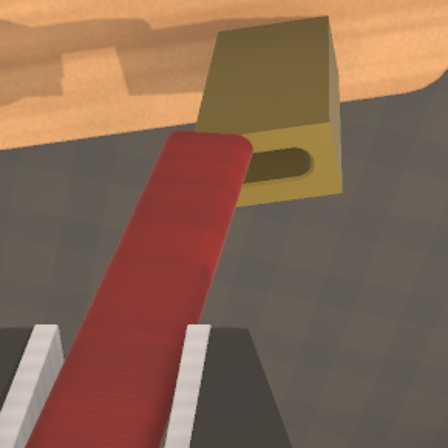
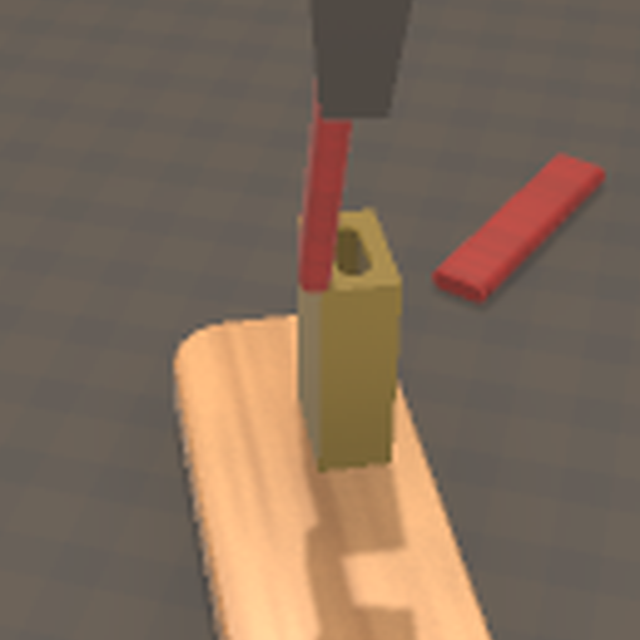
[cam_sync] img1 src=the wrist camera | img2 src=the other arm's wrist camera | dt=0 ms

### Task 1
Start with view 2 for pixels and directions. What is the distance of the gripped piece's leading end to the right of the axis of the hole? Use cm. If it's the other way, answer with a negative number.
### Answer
-0.5
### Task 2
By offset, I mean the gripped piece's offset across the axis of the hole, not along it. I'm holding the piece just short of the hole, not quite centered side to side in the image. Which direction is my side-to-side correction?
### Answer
Rightward.
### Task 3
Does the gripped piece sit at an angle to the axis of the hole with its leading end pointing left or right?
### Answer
Left
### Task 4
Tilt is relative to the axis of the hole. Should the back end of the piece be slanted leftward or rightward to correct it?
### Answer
It should be slanted leftward.
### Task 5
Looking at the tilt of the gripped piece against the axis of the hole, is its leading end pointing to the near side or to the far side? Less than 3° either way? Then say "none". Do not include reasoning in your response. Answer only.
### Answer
Far side
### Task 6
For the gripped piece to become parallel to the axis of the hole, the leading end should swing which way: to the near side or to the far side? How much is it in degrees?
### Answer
Near side, 7°
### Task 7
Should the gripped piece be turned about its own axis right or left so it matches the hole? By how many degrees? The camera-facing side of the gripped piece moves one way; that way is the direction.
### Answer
Right, 9°
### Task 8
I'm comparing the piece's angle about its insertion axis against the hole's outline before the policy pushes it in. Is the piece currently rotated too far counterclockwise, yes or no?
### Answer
No.
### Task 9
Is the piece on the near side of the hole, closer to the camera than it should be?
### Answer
Yes
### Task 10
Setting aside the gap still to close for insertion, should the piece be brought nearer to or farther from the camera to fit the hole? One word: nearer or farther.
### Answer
farther
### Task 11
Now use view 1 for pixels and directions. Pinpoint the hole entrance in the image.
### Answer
(268, 167)
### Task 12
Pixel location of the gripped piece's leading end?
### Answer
(210, 143)
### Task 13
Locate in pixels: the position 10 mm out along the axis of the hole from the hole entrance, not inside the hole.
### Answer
(263, 212)
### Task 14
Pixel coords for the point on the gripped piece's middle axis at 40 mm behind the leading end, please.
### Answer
(109, 404)
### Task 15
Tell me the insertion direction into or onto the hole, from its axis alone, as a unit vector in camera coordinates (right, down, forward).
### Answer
[0.00, -0.44, 0.90]
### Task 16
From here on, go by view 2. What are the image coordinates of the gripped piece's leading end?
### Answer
(313, 267)
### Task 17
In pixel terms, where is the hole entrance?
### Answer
(348, 249)
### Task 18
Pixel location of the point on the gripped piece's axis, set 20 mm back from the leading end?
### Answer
(327, 152)
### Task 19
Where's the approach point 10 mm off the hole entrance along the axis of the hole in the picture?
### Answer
(349, 189)
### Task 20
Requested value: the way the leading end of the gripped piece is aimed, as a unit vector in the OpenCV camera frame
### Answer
[-0.05, 0.68, 0.73]
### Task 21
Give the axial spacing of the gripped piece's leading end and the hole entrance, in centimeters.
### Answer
0.2 cm
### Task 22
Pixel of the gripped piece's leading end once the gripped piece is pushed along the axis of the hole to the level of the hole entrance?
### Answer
(313, 280)
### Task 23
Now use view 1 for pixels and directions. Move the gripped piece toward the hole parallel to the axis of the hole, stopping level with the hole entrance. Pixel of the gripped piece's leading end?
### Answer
(212, 134)
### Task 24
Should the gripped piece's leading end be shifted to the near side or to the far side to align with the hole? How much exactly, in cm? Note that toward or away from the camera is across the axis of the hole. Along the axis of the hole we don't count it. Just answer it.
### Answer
Far side, 0.4 cm
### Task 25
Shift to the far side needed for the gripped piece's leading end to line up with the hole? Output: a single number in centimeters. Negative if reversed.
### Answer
0.4
